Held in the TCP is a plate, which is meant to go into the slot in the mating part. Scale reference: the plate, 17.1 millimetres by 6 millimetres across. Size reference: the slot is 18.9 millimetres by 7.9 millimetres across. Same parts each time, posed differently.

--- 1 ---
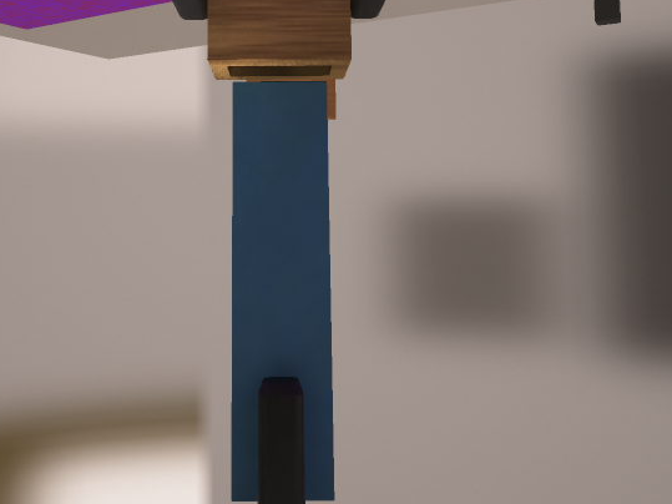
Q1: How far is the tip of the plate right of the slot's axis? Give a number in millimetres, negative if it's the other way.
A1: 0.0
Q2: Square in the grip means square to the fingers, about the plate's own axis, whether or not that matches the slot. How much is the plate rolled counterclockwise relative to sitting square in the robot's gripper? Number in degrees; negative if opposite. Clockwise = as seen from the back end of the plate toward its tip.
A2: 0
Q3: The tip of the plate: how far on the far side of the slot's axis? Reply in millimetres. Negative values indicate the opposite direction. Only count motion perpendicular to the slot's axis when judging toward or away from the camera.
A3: 0.0
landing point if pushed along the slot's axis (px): (279, 71)

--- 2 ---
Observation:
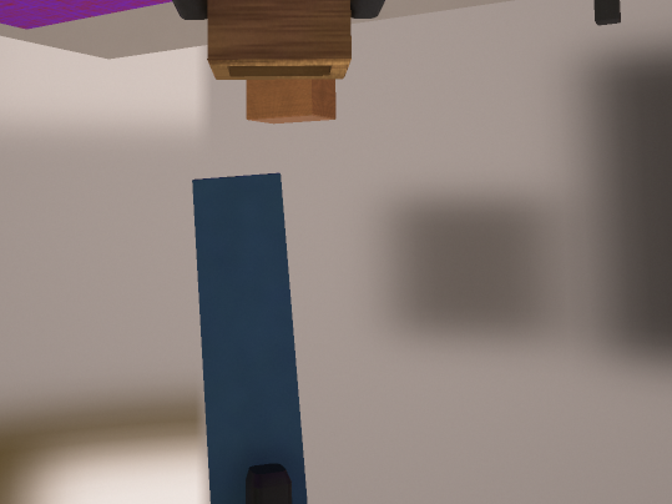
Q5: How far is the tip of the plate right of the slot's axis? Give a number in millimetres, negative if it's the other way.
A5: -8.2
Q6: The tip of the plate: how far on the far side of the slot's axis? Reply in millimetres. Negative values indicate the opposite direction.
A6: 10.7
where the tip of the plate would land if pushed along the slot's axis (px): (237, 83)

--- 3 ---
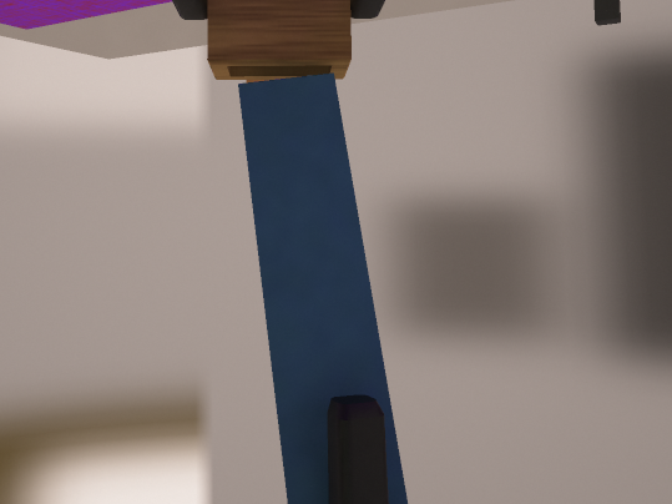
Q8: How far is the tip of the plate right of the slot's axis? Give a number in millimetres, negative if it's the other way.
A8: 1.1
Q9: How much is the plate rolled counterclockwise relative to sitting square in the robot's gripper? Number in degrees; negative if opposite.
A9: 17
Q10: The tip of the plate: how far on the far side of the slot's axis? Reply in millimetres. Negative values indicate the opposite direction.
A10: -3.3
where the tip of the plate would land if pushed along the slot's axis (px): (285, 66)
